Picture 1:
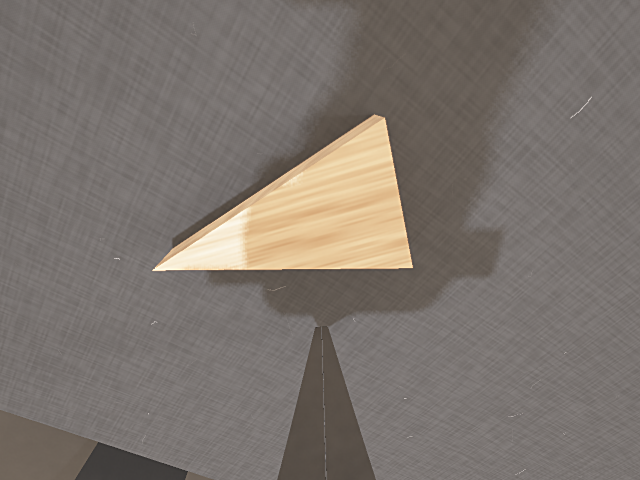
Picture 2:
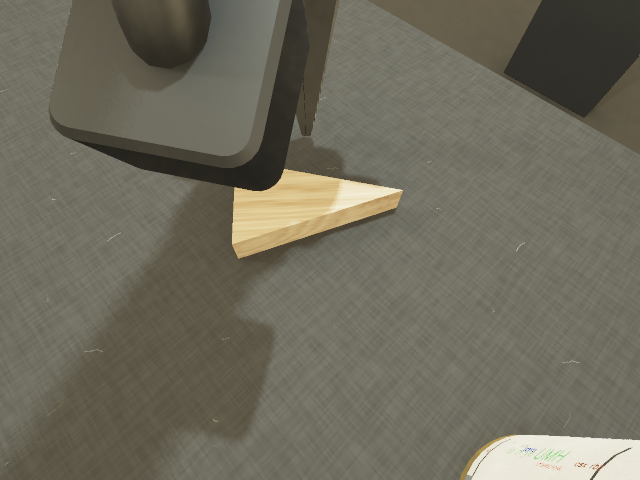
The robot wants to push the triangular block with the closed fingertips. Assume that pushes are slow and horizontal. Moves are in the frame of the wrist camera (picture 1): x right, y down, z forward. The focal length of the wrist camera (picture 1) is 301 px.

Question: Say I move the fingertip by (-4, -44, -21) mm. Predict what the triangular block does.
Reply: It slides along with almost no turn.
